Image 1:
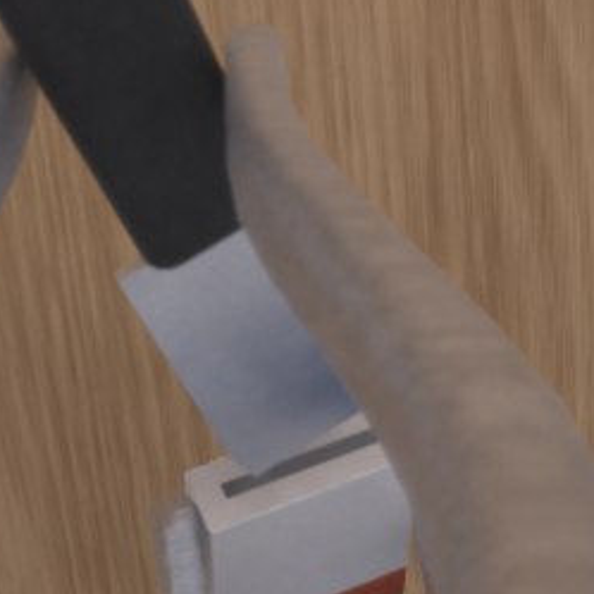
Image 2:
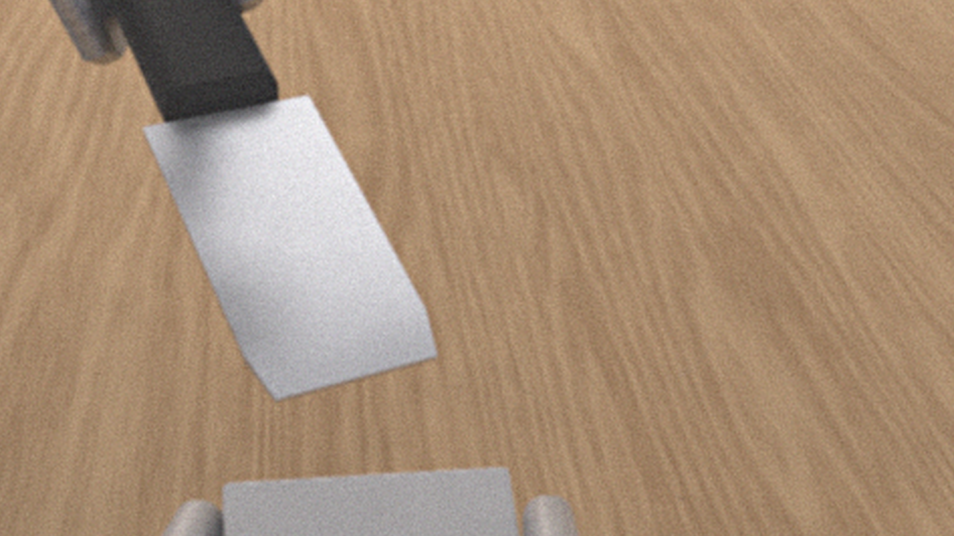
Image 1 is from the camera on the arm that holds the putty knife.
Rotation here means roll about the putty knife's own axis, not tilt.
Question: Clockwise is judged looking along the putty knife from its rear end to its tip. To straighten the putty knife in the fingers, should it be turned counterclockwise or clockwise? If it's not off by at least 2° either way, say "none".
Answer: clockwise
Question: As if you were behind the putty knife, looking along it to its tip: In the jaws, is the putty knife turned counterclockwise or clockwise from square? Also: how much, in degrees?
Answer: 26° counterclockwise
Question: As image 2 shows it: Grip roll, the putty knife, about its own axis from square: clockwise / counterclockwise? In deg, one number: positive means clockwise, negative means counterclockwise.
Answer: 26
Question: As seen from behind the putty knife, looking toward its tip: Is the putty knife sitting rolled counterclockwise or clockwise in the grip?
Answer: counterclockwise
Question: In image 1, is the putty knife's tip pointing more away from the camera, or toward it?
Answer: away
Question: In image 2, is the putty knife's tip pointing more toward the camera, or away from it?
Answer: toward
